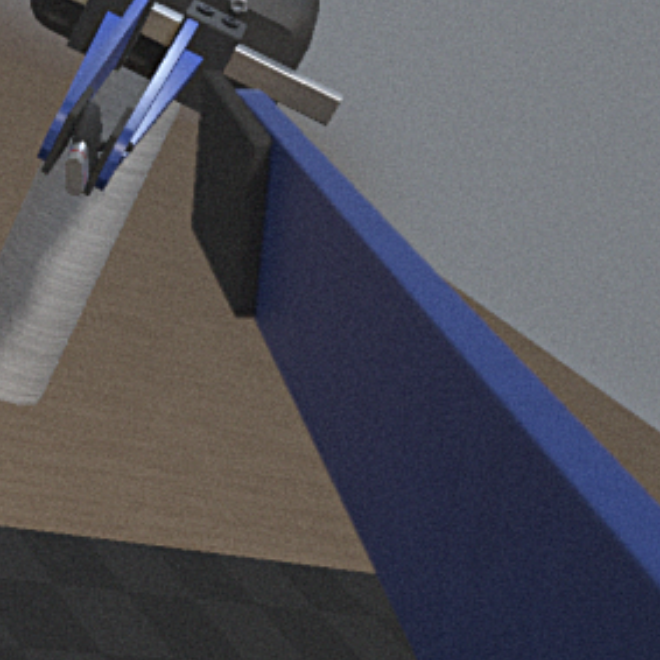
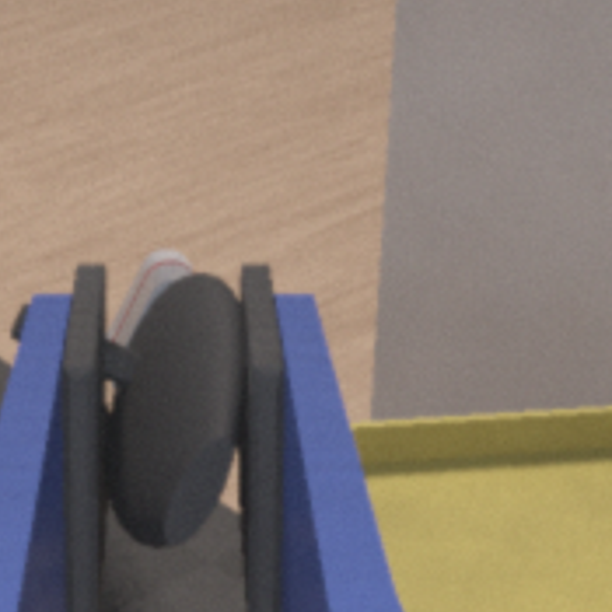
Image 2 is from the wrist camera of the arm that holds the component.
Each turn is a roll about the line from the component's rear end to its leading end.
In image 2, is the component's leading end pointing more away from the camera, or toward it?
Away
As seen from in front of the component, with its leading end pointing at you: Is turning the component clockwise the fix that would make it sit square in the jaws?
Yes
